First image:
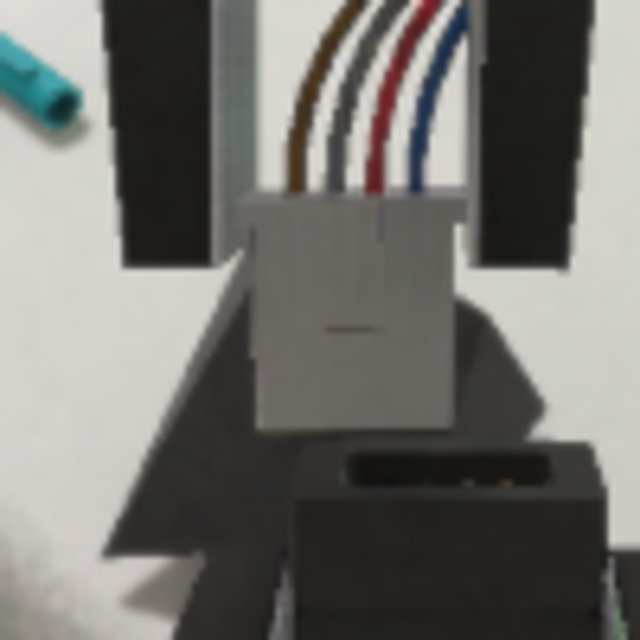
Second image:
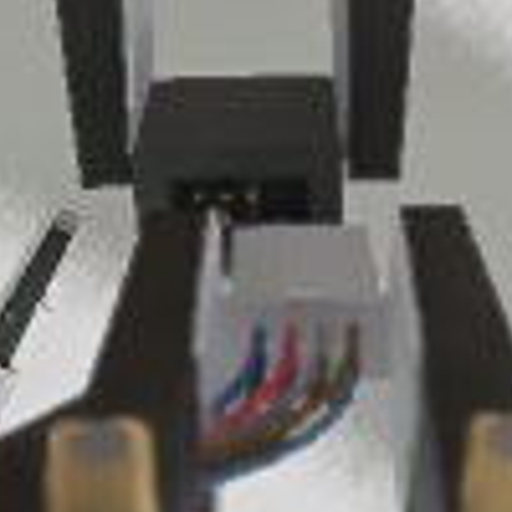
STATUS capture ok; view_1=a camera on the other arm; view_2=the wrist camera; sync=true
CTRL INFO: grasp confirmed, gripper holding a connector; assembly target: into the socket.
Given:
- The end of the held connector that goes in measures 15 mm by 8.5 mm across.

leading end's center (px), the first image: (358, 418)
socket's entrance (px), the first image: (447, 467)
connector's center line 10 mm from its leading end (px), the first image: (356, 291)
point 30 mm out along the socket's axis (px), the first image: (447, 66)
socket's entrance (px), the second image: (239, 214)
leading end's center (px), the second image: (303, 258)
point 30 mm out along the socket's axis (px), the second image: (231, 361)
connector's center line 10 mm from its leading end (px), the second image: (305, 304)
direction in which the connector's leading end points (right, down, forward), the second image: [-0.02, -0.54, 0.84]
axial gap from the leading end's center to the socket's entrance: 2.8 mm
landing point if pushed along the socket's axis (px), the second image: (302, 247)
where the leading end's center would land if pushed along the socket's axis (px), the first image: (358, 452)

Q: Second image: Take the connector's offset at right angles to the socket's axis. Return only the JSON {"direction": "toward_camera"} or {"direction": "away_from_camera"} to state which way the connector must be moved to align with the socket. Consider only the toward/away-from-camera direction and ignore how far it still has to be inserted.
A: {"direction": "toward_camera"}

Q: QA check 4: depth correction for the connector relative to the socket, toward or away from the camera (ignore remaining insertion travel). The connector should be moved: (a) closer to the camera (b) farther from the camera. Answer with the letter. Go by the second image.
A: a

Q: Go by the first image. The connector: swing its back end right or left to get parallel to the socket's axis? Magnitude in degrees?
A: 0°
